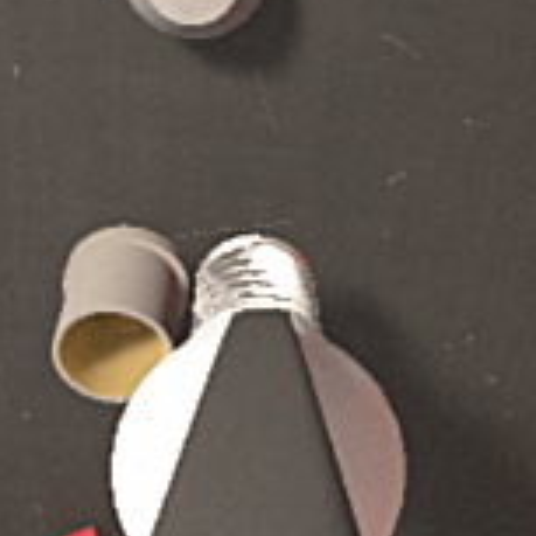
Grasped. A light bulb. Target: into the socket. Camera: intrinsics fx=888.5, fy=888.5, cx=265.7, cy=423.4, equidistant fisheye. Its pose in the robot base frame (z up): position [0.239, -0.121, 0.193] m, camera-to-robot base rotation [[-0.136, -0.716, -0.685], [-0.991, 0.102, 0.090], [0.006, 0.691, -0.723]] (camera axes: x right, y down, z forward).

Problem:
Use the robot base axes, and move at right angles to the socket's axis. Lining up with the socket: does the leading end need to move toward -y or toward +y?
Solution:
+y
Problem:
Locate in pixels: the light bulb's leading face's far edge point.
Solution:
(247, 326)
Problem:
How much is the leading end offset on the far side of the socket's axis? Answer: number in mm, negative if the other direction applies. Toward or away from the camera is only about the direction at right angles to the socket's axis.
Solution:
-26.5
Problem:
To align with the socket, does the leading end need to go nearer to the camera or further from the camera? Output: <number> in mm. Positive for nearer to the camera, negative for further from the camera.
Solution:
-26.5
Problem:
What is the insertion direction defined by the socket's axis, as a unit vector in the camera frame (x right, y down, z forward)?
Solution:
[-0.01, -0.69, 0.72]
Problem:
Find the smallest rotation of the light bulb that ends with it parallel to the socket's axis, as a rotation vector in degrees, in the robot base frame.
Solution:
[-1, 0, 0]
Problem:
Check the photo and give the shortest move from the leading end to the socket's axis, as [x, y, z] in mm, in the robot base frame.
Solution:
[-16.9, 36.3, 0.0]
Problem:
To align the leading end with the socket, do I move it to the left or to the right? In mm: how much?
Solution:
30.1 mm left
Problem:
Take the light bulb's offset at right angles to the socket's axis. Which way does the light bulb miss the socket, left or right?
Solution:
right
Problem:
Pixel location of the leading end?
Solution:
(255, 283)
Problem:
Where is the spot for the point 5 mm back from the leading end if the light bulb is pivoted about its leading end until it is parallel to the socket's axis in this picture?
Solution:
(255, 296)
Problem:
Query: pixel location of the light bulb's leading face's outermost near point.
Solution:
(263, 237)
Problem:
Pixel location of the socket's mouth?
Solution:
(113, 356)
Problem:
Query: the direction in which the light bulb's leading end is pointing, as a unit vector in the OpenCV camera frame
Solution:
[-0.02, -0.68, 0.73]
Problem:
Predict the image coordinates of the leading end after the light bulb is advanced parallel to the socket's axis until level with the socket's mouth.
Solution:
(255, 278)
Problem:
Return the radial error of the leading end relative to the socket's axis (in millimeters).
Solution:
40.1
